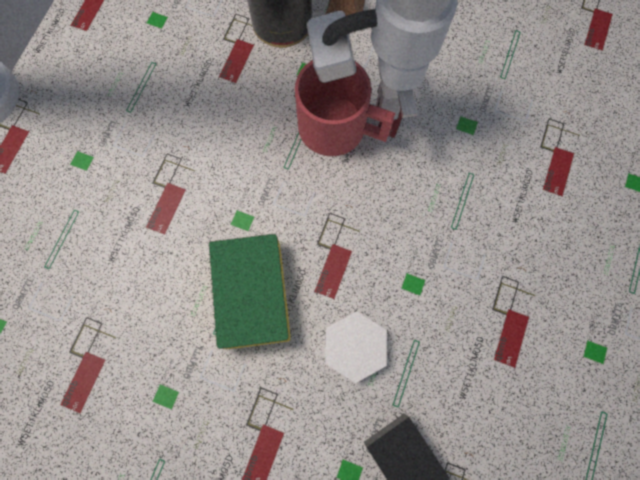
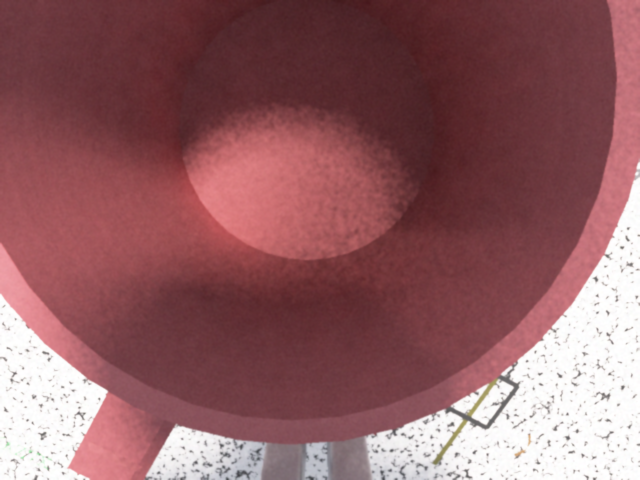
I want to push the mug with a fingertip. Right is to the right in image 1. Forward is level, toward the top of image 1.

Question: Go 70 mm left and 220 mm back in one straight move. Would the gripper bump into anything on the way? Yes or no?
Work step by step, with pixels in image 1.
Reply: Path of the gripper's tip: (385, 113) to (325, 306)
Height above the table: 6 mm to 6 mm
After 15 mm, a finger hits the mug at (380, 108).
Answer: Yes
